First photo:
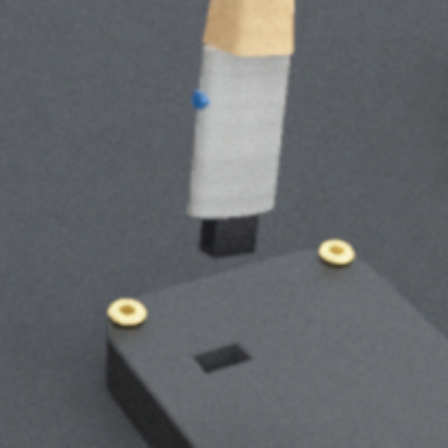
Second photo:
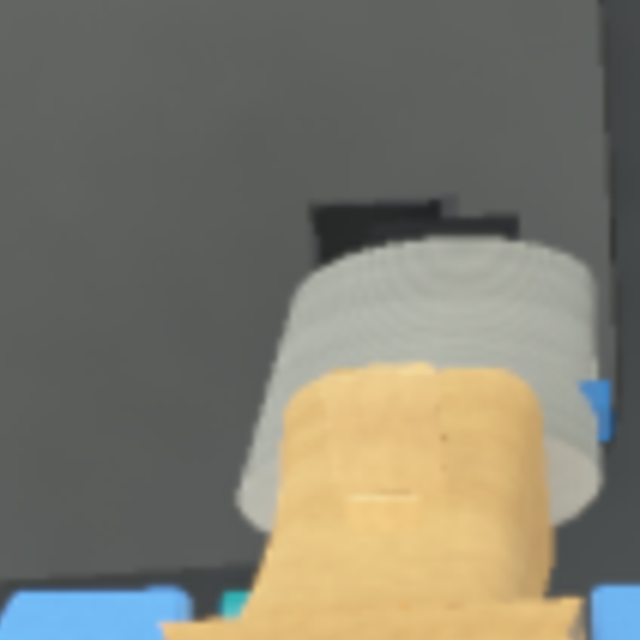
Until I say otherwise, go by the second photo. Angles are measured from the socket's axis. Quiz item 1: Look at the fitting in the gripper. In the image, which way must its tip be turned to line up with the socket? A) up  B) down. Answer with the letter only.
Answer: B
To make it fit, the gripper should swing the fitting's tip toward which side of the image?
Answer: Left
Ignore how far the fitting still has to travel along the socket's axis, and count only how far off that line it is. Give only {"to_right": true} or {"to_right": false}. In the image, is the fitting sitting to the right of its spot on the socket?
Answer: {"to_right": true}
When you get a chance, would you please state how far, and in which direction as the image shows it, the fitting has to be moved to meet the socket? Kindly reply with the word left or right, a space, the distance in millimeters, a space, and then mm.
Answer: left 1.8 mm
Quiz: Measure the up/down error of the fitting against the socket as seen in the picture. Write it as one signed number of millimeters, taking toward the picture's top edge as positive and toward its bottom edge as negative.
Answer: +0.9 mm
